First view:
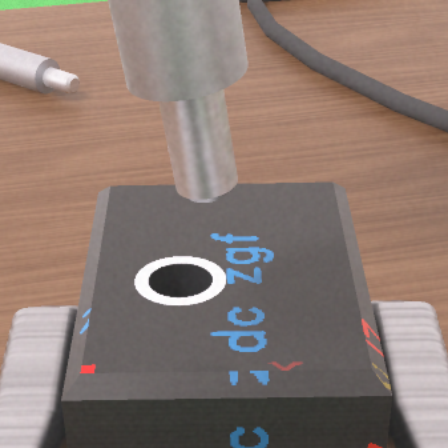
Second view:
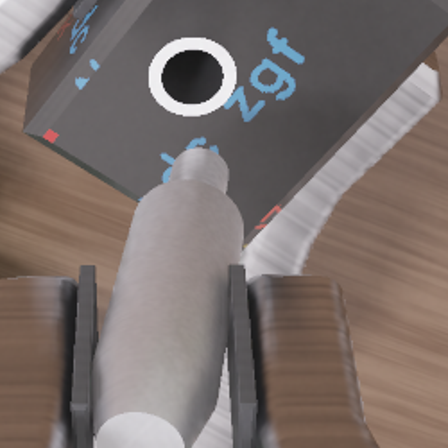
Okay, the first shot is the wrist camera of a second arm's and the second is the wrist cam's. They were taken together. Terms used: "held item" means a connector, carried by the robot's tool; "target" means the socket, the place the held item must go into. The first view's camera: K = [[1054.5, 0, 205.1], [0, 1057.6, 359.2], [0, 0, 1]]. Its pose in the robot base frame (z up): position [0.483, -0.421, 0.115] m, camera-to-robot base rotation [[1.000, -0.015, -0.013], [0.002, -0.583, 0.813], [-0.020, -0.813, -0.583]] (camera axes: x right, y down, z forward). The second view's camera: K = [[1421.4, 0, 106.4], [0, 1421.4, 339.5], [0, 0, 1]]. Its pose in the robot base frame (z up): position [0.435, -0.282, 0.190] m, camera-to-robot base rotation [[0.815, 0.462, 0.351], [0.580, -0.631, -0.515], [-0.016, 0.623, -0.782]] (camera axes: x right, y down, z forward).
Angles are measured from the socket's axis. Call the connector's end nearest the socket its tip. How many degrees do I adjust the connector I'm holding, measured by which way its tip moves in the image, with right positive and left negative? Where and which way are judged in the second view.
-8°
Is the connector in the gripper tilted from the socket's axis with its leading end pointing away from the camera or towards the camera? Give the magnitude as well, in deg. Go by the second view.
Away, 4 degrees
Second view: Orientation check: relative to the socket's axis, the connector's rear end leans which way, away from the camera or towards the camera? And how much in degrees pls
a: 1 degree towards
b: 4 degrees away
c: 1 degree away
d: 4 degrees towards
d
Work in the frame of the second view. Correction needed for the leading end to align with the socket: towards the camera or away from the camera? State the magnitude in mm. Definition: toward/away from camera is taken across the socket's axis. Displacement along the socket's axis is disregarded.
Towards, 4.0 mm
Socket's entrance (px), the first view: [180, 280]
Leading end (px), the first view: [208, 191]
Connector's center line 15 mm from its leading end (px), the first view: [178, 26]
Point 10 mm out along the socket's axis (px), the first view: [176, 186]
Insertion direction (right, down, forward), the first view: [0.02, 0.81, 0.59]
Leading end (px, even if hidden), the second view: [201, 169]
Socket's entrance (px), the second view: [192, 77]
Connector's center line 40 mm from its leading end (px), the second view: [143, 432]
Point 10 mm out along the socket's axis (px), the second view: [194, 128]
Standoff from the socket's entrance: 10.9 mm
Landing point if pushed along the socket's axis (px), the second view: [197, 112]
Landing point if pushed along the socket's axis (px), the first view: [210, 295]
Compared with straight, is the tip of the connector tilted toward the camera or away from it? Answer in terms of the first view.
The tip is tilted 2° away from the camera.
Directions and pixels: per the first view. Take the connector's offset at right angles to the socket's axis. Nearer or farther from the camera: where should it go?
farther
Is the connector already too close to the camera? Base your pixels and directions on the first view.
Yes
